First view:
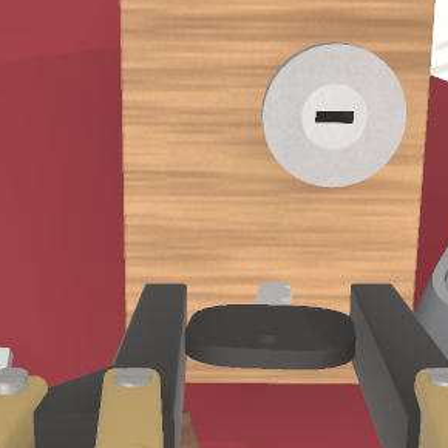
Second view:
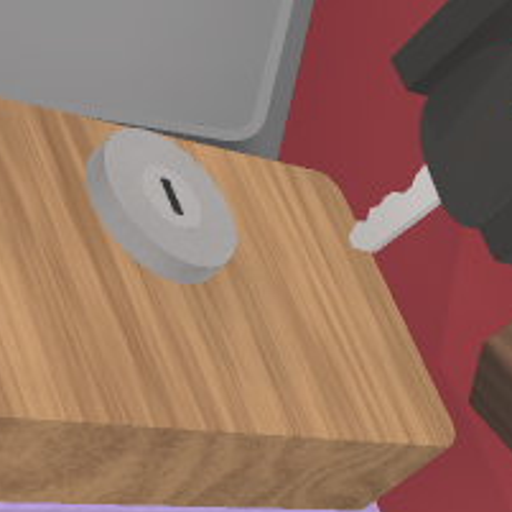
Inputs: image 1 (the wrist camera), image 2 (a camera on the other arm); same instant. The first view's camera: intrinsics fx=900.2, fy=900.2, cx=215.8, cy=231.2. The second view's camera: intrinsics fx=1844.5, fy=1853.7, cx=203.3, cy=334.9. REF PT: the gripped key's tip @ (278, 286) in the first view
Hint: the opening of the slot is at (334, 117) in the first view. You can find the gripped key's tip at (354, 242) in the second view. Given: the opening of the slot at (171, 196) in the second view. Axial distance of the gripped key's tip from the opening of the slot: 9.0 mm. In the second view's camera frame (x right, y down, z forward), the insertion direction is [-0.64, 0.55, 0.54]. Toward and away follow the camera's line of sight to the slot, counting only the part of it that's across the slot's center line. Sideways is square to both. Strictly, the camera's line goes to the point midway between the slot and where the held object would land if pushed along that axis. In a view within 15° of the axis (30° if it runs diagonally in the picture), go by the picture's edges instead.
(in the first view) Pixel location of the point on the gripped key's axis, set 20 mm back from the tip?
(274, 311)
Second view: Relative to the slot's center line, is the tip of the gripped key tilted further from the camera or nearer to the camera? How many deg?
8° further
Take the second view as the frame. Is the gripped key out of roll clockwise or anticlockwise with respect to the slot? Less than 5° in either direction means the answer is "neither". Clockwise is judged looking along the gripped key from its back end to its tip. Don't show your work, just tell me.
neither
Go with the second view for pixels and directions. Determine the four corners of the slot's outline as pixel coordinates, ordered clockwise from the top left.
(158, 177), (168, 179), (184, 215), (174, 213)
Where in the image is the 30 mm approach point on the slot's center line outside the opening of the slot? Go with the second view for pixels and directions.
(289, 86)
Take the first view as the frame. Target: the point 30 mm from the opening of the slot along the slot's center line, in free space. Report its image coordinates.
(356, 142)
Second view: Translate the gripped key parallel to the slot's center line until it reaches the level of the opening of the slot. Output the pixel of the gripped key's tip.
(320, 271)
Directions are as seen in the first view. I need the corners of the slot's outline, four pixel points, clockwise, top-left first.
(315, 110), (353, 111), (353, 123), (315, 122)
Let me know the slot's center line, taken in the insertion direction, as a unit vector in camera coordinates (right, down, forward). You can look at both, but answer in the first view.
[0.00, -0.27, 0.96]
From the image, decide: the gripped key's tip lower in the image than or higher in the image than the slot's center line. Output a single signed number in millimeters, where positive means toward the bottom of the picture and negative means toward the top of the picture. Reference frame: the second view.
+26.8
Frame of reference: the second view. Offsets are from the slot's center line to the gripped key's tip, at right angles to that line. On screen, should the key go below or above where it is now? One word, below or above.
above
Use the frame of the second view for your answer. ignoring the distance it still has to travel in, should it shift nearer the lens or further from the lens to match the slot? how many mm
nearer the lens, 22.1 mm
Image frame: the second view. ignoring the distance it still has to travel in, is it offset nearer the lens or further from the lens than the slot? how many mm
further from the lens, 22.1 mm
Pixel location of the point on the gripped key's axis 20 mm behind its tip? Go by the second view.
(431, 183)
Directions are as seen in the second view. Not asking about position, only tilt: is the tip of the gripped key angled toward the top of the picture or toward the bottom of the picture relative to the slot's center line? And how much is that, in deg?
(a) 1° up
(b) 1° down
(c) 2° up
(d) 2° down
c
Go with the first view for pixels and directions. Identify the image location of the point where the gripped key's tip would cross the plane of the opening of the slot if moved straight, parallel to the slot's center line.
(275, 272)
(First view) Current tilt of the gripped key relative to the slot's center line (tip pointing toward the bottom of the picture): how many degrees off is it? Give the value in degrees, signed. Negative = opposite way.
+6
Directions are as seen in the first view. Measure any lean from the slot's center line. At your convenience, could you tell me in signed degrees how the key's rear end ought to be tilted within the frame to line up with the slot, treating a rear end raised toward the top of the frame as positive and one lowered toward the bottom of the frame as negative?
-6°
